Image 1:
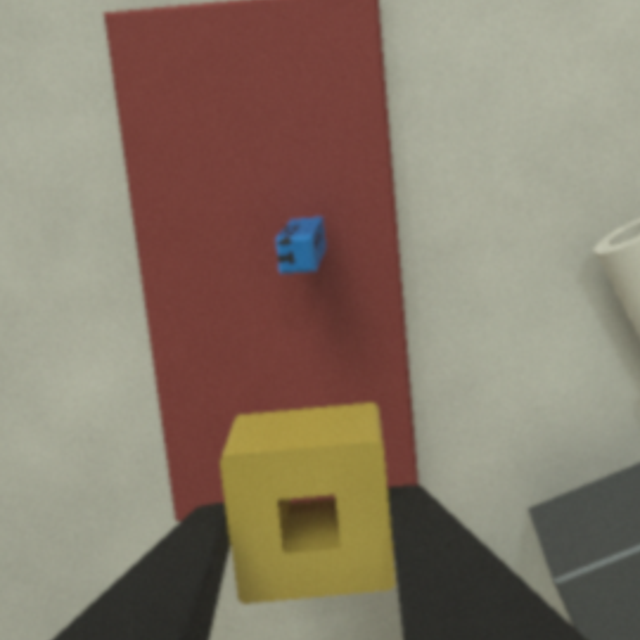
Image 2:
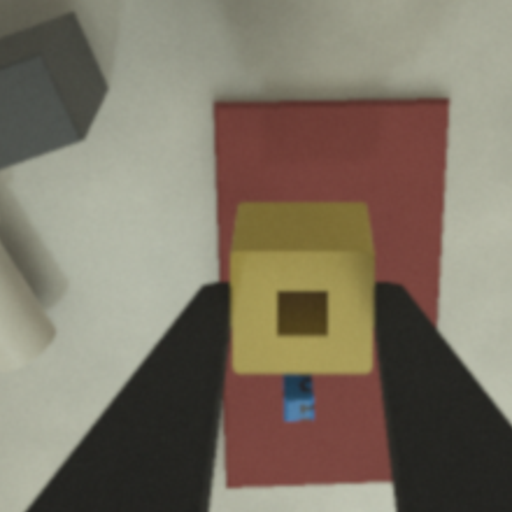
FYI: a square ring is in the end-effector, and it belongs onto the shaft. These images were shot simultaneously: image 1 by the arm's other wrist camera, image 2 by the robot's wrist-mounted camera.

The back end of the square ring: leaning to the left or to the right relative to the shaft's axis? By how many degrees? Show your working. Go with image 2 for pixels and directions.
Leading end at (302, 259)
10 mm back along its center line: (302, 287)
If it were straight, that would be at (305, 287)
The difference has a component of 2.7 px to the left
At about 5.53 px/mm, that's 2.7 / 5.53 = 0.5 mm
Its back end leans asin(0.5 / 10) = 3° that way, so its leading end points to the right
Final answer: 3° left

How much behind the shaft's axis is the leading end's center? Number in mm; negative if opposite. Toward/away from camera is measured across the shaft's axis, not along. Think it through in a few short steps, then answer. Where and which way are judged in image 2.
Leading end at (302, 259), shaft at (299, 410)
Gap along the axis ≈ 3.7 mm
Pushed straight on, it lands at (301, 249)
Its miss has a component of 159.8 px toward the viewer
Scale that way ≈ 4.25 px/mm
Offset = 159.8 / 4.25 = 37.6 mm
Final answer: -37.6

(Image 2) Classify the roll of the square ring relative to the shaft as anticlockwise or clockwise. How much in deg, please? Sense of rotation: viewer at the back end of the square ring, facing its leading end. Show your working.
Across its leading end, its midline runs from (239, 259) to (366, 259)
Matched to the shaft, that would run from (239, 259) to (366, 259)
So it's rolled about 0°
Final answer: 0°
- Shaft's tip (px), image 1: (295, 255)
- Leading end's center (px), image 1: (313, 476)
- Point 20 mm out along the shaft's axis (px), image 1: (281, 277)
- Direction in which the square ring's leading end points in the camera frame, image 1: [-0.03, -0.19, 0.98]
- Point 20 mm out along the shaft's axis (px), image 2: (304, 482)
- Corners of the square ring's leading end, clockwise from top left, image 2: (237, 201), (367, 201), (364, 314), (240, 314)
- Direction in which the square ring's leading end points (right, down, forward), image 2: [0.00, -0.31, 0.95]
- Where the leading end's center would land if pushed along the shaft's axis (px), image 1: (315, 467)

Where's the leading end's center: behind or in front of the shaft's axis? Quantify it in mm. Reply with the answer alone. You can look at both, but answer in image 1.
34.9 mm behind
